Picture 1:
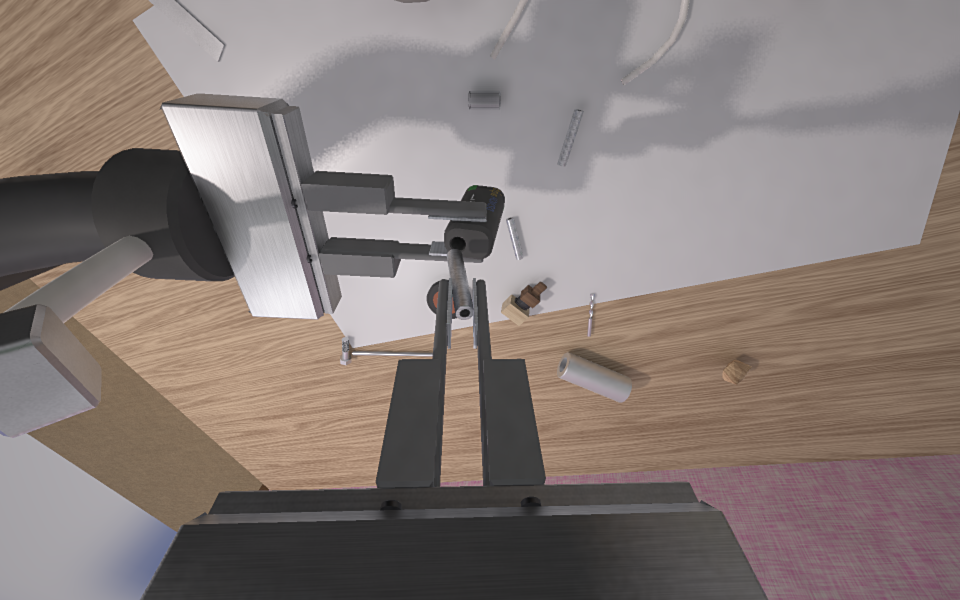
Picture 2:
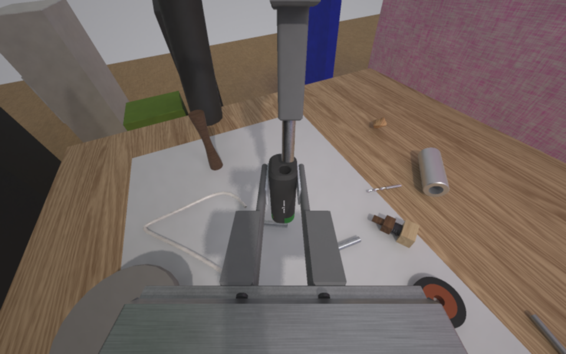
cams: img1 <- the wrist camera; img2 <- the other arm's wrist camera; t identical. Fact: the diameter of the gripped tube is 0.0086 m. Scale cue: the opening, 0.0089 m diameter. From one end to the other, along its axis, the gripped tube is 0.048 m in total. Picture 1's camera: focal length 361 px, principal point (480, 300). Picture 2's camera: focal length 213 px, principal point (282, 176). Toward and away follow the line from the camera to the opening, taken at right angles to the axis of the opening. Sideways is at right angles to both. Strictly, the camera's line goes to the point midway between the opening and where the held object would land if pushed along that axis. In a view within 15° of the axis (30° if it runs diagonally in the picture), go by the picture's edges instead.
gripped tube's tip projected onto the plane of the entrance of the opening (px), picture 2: (287, 169)
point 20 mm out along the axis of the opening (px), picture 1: (450, 262)
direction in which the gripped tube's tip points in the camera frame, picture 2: [-0.02, 0.87, 0.49]

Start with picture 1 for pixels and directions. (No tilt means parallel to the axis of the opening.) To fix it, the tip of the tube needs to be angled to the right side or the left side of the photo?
It needs to be angled to the right side.
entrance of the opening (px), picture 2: (284, 169)
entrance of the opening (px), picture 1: (458, 244)
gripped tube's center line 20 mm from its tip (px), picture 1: (458, 276)
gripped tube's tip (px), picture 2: (287, 159)
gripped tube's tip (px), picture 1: (454, 255)

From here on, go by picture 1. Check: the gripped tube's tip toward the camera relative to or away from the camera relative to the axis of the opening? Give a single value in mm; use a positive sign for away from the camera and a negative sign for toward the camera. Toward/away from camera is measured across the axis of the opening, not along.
1.8
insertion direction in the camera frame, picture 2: [0.00, 0.68, 0.74]
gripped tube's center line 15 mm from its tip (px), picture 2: (288, 139)
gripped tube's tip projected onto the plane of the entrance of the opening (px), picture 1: (458, 247)
